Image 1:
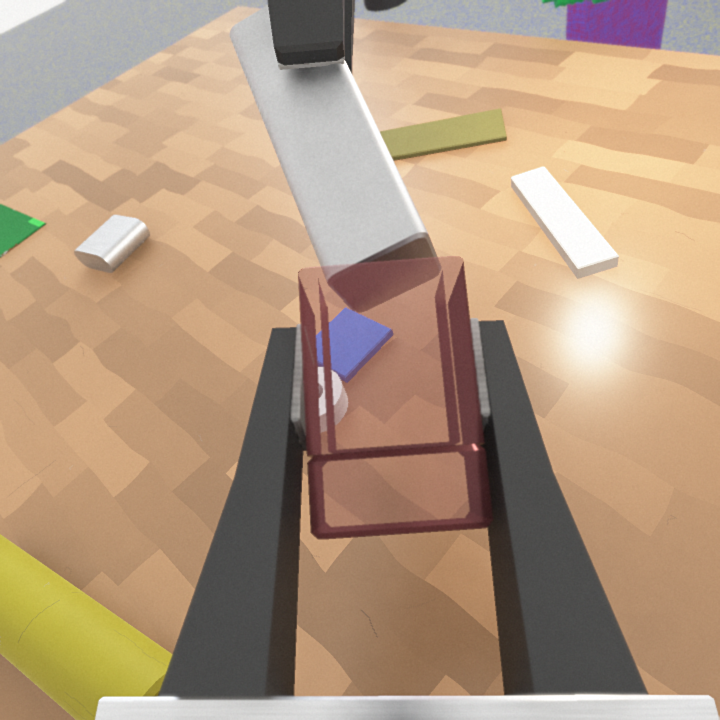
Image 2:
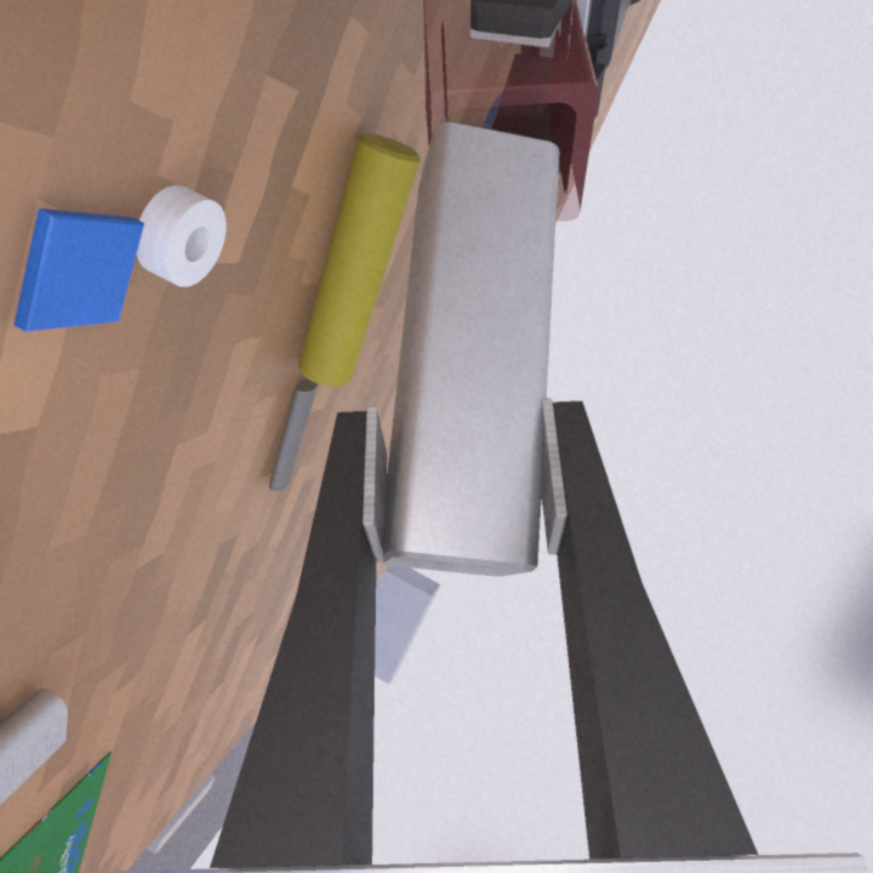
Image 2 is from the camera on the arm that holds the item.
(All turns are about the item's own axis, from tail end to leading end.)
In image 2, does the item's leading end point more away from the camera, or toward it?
away

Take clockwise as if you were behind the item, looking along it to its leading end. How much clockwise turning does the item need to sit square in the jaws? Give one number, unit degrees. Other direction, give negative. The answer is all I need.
-12.6
